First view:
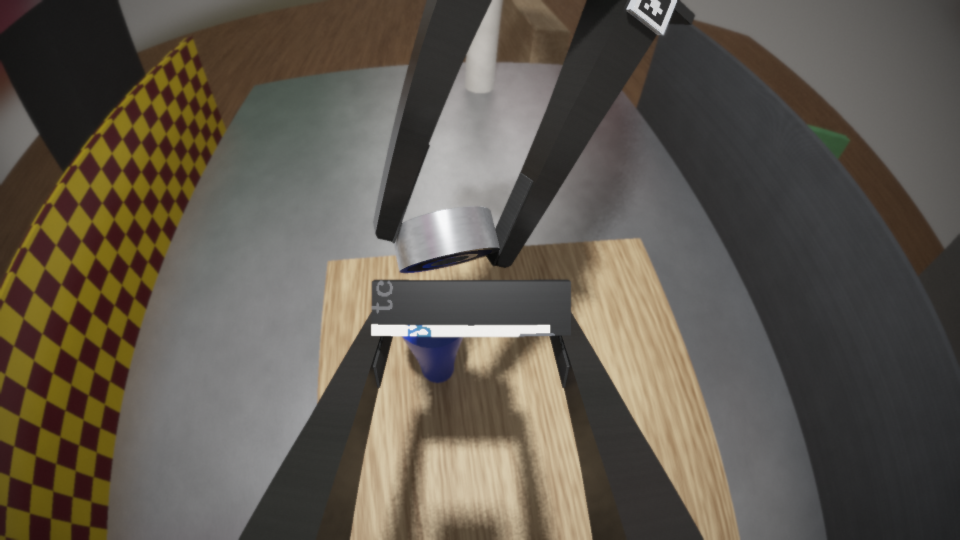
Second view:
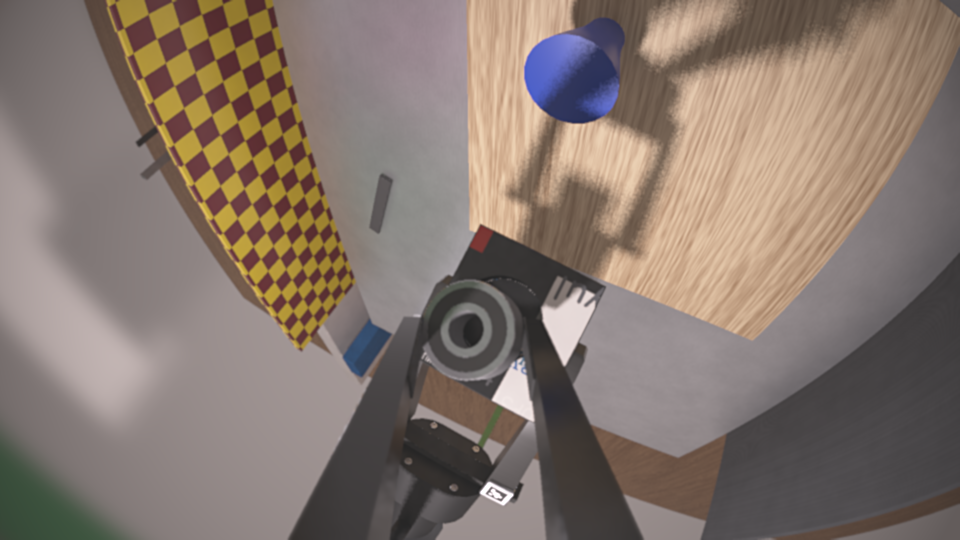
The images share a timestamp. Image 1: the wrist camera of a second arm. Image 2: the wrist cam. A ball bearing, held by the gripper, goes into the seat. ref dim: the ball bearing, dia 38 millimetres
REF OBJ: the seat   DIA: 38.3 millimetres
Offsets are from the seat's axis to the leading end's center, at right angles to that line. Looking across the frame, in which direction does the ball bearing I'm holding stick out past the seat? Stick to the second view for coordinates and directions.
To the left.
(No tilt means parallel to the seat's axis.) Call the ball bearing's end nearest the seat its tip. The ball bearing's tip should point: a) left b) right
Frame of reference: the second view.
a
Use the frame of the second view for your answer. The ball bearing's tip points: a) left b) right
b
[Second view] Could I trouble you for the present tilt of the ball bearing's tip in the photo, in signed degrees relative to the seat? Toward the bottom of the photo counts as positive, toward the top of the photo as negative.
+7°
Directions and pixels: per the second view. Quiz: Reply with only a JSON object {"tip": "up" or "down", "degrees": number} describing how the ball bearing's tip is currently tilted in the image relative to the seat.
{"tip": "down", "degrees": 7}
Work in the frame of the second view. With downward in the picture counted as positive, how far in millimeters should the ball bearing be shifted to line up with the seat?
-5.3 mm
